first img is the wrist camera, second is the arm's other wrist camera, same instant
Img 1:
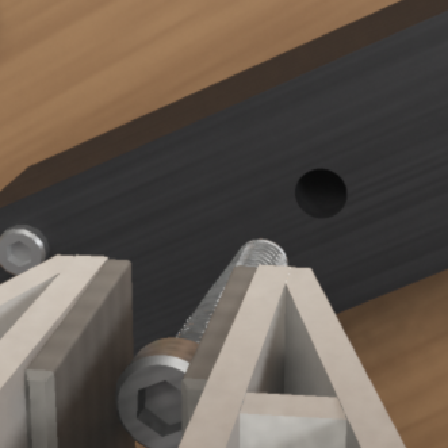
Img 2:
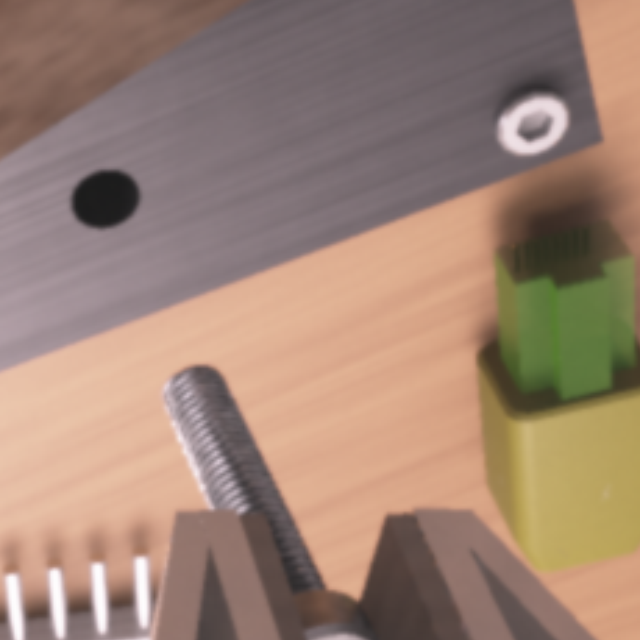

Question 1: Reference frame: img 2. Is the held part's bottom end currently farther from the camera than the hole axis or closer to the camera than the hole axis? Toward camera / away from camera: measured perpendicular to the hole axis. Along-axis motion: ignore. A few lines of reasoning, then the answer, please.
Img 2: tip at [193, 388], hole at [105, 199]
Img 1: tip at [263, 262], hole at [321, 193]
Let g be the gap along the axis, d the offset away from img 2's camera, and s the offset to the right in img 2
s ≈ 2.3 mm
In img 2 it looks 15.4 mm out along the axis: 0.55 g + 0.83 d - 0.01 s = 15.4
In img 1 it looks 7.8 mm out along the axis: 0.34 g - 0.75 d + 0.56 s = 7.8
Solving: g = 24.4 mm, d = 2.4 mm
Answer: Farther
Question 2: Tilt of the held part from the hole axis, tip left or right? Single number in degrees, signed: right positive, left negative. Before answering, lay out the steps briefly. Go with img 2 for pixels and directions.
Tip at [193, 388]
20 mm back along its center line: [280, 577]
If it were straight, that would be at [252, 575]
The difference has a component of 26.8 px right
At about 15.41 px/mm, that's 26.8 / 15.41 = 1.7 mm
Its rear end leans asin(1.7 / 20) = 5° that way, so its tip points left
Answer: -5
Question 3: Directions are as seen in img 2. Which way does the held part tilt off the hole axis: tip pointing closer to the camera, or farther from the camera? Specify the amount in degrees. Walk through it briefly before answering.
Tip at [193, 388]
20 mm back along its center line: [280, 577]
If it were straight, that would be at [252, 575]
The difference has a component of 10.0 px farther from the camera
At about 10.49 px/mm, that's 10.0 / 10.49 = 1.0 mm
Its rear end leans asin(1.0 / 20) = 3° that way, so its tip points closer to the camera
Answer: Closer, 3 degrees
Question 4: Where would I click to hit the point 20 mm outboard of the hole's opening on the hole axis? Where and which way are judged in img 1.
[300, 260]
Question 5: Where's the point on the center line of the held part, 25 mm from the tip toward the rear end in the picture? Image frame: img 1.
[178, 386]
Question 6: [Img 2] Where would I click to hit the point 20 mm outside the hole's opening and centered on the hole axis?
[146, 338]
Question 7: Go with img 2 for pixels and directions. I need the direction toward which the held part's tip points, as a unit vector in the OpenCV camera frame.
[-0.15, -0.62, 0.77]
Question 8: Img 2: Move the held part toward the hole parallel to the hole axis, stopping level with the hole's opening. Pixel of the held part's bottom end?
[137, 213]
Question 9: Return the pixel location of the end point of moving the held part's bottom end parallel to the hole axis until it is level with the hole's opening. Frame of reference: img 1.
[295, 180]
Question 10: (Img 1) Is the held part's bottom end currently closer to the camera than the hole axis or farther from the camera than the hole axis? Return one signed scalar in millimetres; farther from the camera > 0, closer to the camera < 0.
-0.4
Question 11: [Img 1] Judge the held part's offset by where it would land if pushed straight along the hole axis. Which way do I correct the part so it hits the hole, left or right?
right
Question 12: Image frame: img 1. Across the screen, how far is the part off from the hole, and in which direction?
3.3 mm to the left
